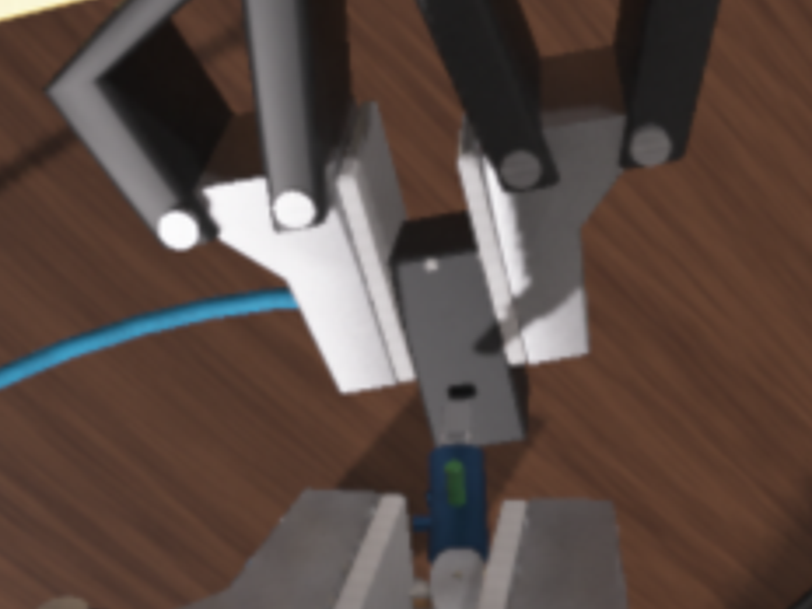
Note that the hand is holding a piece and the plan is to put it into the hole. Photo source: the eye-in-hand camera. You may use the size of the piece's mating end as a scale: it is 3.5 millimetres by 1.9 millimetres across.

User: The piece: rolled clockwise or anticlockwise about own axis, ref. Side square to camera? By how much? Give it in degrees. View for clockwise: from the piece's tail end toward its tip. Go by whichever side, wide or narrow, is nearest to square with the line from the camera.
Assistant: Can't tell exactly from this view: probably between 7° clockwise and 27° anticlockwise. A closer look or another angle would help.
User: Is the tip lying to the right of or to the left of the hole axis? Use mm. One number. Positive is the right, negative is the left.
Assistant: -0.5
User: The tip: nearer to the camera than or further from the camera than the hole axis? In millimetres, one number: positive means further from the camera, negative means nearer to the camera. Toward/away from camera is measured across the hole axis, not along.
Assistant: -1.2
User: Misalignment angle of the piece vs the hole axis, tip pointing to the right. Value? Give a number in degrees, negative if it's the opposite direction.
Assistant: -5
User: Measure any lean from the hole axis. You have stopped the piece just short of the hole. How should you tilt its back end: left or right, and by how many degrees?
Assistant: Left, 5°
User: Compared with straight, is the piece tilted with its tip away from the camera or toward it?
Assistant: It's tilted with its tip toward the camera.
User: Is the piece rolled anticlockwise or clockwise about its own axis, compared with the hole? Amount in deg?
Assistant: Can't tell exactly from this view: somewhere between 26° clockwise and 8° anticlockwise. I'd look again from closer, or from another side.
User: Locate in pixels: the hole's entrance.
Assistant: [462, 392]
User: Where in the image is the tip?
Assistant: [455, 408]
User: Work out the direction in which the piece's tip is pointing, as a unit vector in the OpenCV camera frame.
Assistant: [-0.14, -0.35, 0.93]
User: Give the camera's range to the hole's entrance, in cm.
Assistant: 15.6 cm
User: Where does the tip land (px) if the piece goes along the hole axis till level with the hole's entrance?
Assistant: [460, 383]
